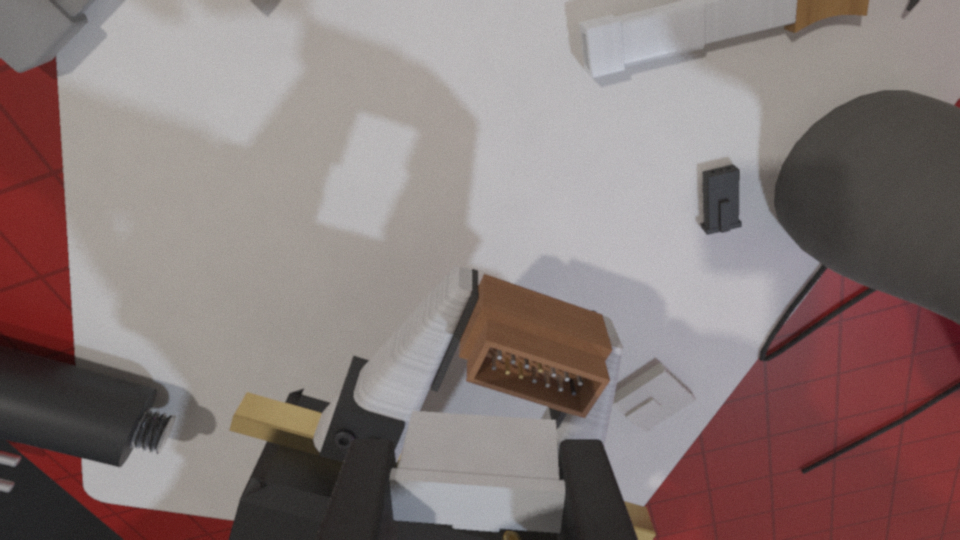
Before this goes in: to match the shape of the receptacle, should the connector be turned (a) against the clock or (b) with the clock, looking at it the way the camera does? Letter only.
b

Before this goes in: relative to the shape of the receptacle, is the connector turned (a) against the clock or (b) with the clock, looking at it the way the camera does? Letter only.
a

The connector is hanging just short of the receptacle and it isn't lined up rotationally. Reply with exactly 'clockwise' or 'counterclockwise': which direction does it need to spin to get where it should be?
clockwise

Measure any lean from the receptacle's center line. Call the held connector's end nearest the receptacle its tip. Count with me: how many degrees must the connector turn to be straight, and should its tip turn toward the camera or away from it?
2 degrees, toward the camera.

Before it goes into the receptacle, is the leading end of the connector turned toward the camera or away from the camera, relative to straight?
away

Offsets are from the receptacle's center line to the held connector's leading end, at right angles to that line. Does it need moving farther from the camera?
Yes.

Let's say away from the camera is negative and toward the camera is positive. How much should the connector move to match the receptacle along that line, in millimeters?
-5 mm

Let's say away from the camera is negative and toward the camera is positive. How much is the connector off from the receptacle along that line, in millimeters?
+5 mm

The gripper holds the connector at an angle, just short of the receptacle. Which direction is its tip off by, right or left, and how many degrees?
Right, 3 degrees

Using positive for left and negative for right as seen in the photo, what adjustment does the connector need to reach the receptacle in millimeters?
-11 mm
